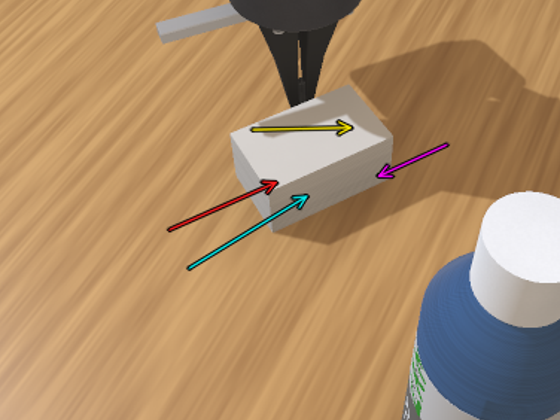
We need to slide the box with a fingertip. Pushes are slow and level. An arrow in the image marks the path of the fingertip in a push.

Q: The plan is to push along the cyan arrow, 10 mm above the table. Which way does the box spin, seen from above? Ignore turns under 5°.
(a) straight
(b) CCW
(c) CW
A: b
